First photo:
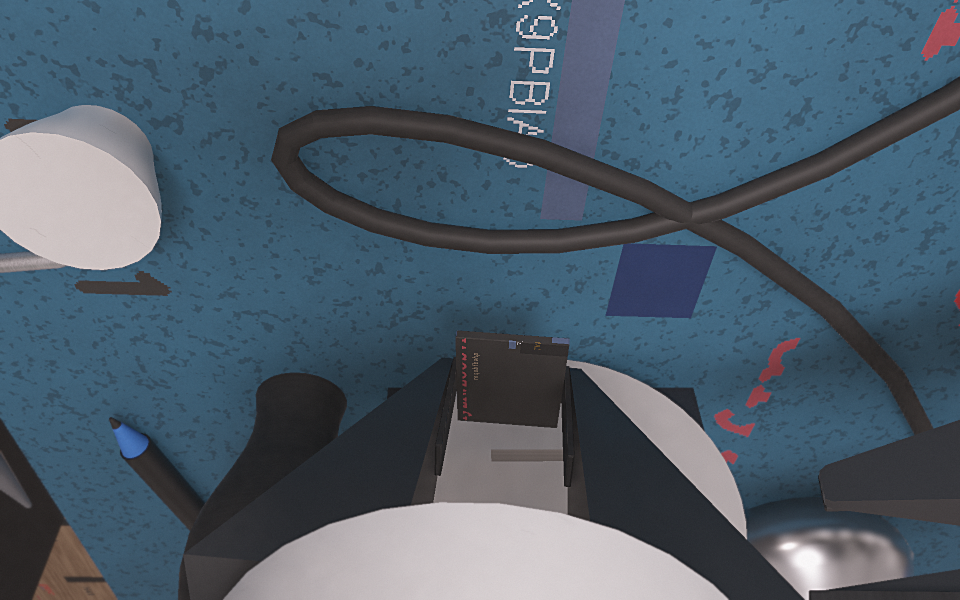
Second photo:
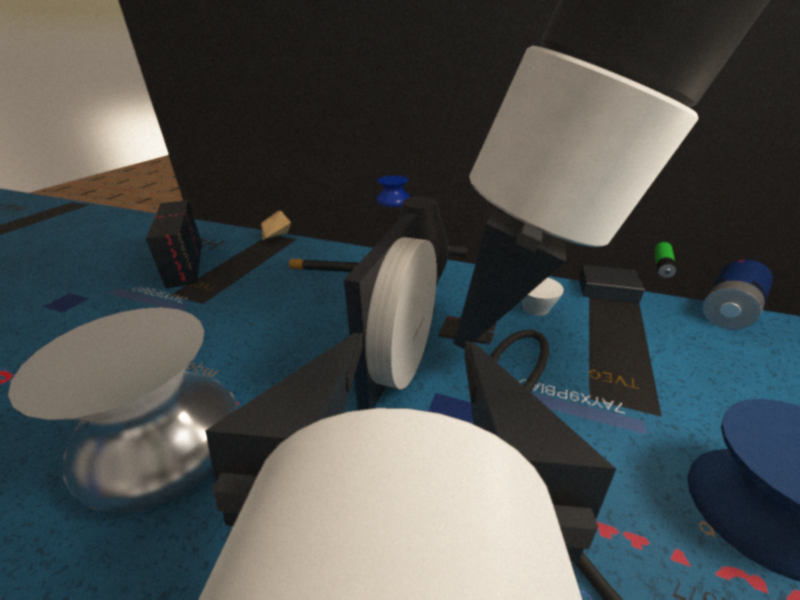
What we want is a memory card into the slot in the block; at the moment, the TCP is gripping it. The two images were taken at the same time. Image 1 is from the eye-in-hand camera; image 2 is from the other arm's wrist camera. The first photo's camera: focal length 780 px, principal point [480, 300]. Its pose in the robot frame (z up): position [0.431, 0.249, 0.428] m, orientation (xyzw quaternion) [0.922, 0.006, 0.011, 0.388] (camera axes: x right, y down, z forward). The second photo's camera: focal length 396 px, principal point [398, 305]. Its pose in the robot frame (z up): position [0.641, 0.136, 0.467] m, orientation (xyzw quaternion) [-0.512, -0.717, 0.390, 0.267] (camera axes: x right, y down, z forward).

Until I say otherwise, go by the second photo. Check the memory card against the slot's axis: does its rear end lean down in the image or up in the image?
Up

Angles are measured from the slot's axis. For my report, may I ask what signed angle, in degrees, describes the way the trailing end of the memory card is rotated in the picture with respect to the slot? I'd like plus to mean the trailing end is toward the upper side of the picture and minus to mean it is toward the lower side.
+2°

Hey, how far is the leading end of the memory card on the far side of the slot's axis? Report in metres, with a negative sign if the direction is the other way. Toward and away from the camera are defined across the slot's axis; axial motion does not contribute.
0.0080

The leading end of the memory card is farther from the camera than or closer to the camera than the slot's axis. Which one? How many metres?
0.0080 m farther

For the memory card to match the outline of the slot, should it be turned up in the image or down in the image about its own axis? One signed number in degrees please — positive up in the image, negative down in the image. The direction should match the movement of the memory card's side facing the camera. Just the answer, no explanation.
-6

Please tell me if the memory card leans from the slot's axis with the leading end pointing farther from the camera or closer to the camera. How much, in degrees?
1° farther
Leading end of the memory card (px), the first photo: [507, 421]
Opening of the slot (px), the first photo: [541, 455]
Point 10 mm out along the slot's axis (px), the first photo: [544, 432]
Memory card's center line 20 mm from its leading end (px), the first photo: [510, 371]
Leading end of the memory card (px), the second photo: [442, 325]
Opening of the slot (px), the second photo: [418, 328]
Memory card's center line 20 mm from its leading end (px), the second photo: [474, 330]
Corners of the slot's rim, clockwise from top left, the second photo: [424, 315], [424, 319], [412, 343], [412, 338]
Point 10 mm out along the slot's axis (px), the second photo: [434, 331]
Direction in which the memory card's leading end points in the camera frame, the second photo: [-0.95, -0.13, 0.30]
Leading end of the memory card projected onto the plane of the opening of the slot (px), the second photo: [422, 322]
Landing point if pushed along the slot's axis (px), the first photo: [505, 451]

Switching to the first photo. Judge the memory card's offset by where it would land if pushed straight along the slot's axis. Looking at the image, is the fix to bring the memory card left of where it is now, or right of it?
The fix is to bring it right.

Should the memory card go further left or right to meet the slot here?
right
